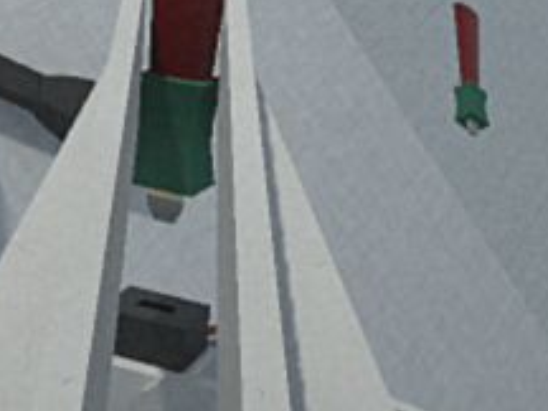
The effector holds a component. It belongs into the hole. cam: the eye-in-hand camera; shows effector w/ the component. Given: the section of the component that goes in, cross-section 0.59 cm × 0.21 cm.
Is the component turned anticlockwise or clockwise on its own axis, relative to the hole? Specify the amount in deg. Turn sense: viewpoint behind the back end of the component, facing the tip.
Hard to tell from this view: somewhere between 28° clockwise and 3° anticlockwise. I'd look again from closer, or from another side.

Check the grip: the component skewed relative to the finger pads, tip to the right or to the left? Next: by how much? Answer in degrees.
3° left

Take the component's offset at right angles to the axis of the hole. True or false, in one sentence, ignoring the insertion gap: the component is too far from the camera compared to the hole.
False, it is not too far from the camera.

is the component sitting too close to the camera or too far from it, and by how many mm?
too close to the camera, 1.6 mm

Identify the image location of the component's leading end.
(165, 221)

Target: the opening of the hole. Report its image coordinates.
(156, 306)

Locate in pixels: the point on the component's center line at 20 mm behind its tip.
(178, 90)

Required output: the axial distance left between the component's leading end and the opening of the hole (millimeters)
13.9

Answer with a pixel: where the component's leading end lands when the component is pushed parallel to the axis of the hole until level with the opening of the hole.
(157, 310)
